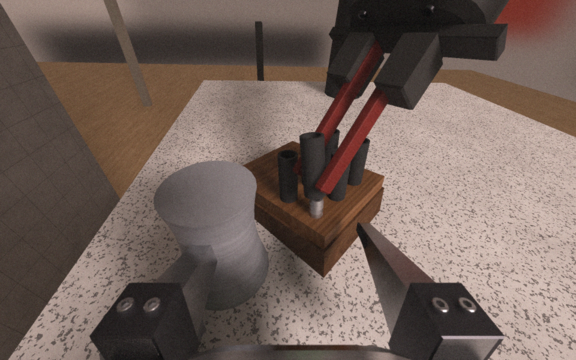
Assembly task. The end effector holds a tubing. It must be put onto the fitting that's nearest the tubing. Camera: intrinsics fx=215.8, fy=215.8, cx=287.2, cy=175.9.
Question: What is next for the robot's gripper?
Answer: Swing the tubing's back end 6.0° right and 8.1° closer to the camera, pivoting on its leading end. Shift the tubing 1.1 mm right and 4.9 mm farther from the camera. Then slide it straight on.
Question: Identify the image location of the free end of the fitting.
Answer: (316, 198)
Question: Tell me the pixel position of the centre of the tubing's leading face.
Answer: (315, 194)
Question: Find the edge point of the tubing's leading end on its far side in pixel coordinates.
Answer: (315, 188)
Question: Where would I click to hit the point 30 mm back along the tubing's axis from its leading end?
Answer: (312, 146)
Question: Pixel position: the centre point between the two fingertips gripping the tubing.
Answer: (309, 182)
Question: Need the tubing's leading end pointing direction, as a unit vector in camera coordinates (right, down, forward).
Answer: [0.10, 0.89, 0.44]
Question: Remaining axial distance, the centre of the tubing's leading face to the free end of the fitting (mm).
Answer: 7.1 mm
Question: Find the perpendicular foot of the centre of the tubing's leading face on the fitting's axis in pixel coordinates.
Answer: (317, 189)
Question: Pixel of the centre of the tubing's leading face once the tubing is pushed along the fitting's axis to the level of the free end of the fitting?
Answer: (314, 203)
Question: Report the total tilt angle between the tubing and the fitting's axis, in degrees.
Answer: 10.1°
